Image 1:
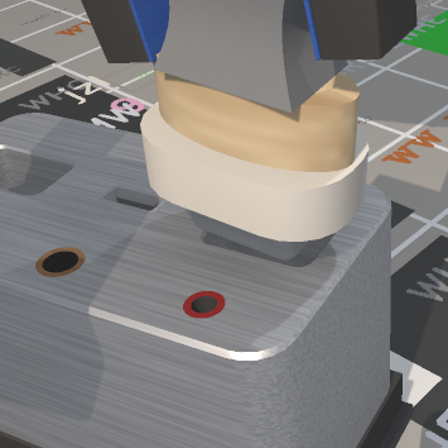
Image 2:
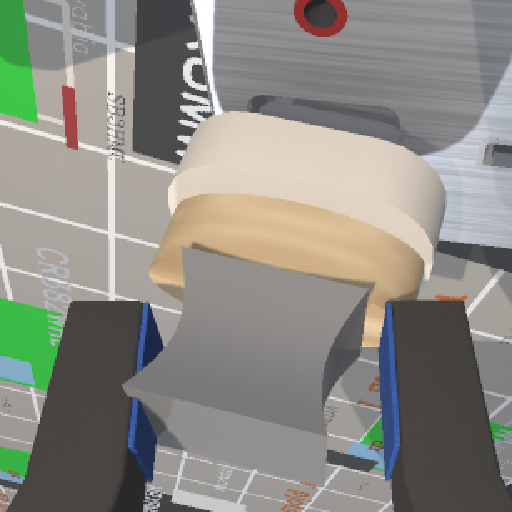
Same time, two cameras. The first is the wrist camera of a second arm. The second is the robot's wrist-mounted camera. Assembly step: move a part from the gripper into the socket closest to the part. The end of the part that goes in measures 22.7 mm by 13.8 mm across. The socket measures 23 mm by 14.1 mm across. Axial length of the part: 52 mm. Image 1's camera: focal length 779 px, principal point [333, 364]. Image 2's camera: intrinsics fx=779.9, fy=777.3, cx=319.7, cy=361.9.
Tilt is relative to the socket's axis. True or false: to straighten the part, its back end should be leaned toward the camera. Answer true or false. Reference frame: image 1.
false
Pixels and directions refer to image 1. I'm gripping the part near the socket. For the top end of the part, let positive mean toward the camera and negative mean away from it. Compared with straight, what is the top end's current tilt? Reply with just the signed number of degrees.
3
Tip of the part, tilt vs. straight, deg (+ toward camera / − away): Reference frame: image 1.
-3°
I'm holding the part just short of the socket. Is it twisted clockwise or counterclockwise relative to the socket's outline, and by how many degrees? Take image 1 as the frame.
Clockwise, 2 degrees.
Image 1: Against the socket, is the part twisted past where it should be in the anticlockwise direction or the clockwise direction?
clockwise
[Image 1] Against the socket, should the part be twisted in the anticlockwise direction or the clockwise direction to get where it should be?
anticlockwise
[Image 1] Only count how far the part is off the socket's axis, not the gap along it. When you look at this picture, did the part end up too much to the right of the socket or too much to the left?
left
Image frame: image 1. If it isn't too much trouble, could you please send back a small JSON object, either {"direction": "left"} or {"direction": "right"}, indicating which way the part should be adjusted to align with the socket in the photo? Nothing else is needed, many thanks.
{"direction": "right"}
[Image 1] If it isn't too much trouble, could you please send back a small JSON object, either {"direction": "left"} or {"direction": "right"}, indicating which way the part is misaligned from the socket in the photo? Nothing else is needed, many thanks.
{"direction": "left"}
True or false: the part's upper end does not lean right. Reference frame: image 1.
false
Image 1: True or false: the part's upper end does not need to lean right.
true
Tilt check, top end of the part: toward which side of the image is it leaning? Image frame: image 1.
Right
